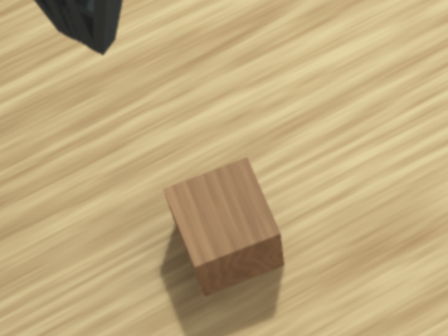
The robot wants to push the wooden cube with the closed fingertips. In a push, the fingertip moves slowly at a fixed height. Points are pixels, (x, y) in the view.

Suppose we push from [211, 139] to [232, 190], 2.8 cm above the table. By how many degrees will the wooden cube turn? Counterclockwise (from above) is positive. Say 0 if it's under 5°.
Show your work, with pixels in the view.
In the view, it goes mostly down.
The center of mass is at [225, 228]. Projected to the push's height, it's at [223, 219].
The push's line passes right of the center of mass.
Pushing down, right of the center of mass, turns it clockwise.
Answer: -23
